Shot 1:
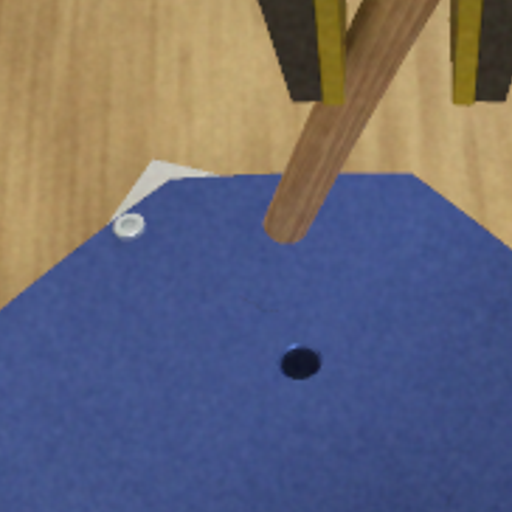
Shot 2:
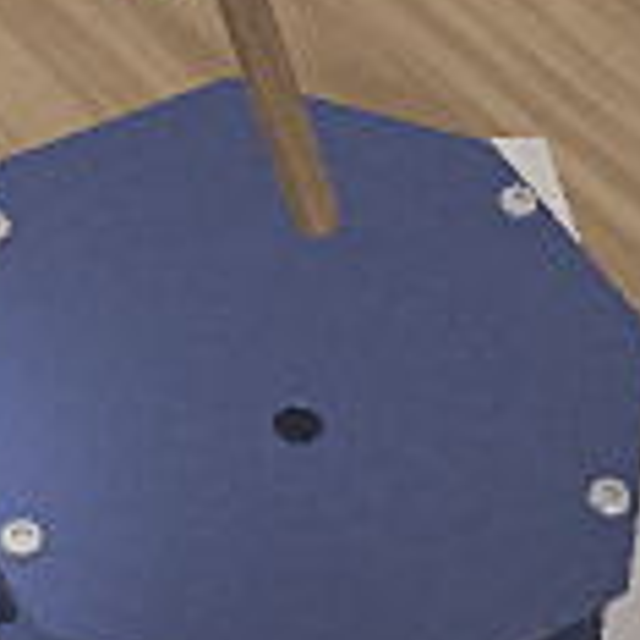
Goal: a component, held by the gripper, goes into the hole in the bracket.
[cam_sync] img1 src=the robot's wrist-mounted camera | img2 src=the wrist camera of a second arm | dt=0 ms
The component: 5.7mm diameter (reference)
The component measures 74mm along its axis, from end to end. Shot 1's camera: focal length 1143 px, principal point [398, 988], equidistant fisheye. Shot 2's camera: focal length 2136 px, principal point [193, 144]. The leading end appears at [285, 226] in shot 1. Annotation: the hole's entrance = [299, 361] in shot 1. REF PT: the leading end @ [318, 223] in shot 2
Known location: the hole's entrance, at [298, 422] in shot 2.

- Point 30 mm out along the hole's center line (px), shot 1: [282, 250]
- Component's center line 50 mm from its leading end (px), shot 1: [383, 31]
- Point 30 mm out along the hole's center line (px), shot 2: [329, 283]
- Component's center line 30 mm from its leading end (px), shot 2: [256, 38]
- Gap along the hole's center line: 39.2 mm
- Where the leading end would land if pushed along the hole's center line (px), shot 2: [279, 410]
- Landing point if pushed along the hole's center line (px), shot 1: [307, 375]

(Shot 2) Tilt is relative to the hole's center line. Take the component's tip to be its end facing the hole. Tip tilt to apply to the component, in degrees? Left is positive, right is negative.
+22°

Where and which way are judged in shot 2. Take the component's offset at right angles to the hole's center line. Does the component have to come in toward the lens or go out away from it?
in

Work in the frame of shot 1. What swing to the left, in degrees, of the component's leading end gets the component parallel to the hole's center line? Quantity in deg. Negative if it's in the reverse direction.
-12

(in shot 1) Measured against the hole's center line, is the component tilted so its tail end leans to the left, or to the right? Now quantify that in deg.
Right, 12°
